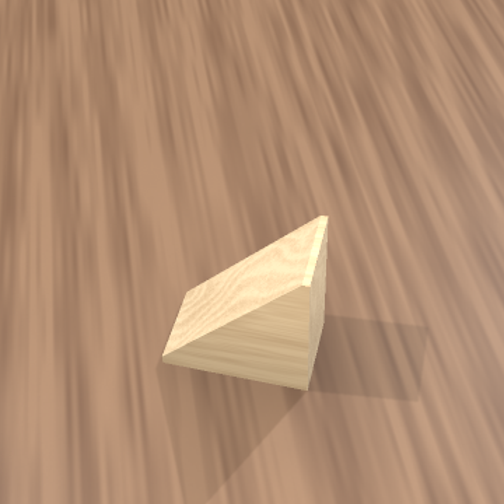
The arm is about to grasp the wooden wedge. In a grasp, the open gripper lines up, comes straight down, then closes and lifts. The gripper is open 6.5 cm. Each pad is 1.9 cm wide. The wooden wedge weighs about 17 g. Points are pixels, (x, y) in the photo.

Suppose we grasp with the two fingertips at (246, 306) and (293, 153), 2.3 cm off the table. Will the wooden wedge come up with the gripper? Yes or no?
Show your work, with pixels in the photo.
Way in: a finger hits the wooden wedge at (275, 290).
Answer: No
